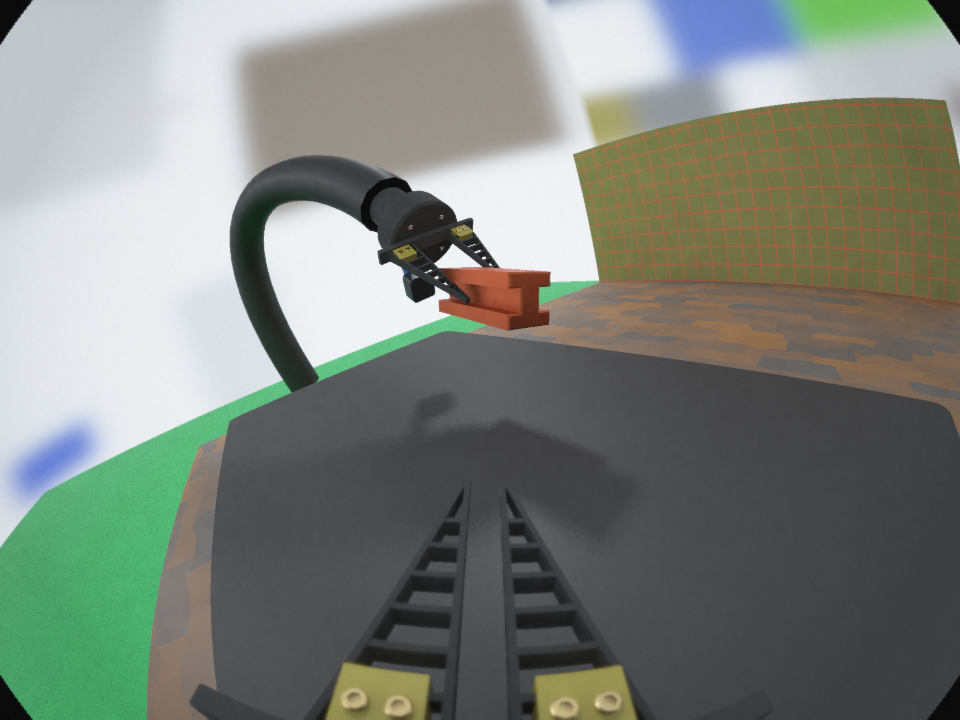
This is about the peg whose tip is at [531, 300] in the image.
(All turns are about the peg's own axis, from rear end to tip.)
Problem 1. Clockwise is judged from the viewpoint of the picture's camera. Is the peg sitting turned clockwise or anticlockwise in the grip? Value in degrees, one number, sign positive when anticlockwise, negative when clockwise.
-18
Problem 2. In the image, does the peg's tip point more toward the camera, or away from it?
Toward
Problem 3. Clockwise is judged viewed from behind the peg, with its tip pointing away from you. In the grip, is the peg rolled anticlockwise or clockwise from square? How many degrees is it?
Anticlockwise, 18 degrees
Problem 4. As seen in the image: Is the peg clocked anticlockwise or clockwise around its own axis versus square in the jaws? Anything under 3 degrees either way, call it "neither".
Clockwise
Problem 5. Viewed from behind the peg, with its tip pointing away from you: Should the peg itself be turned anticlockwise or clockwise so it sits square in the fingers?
Clockwise
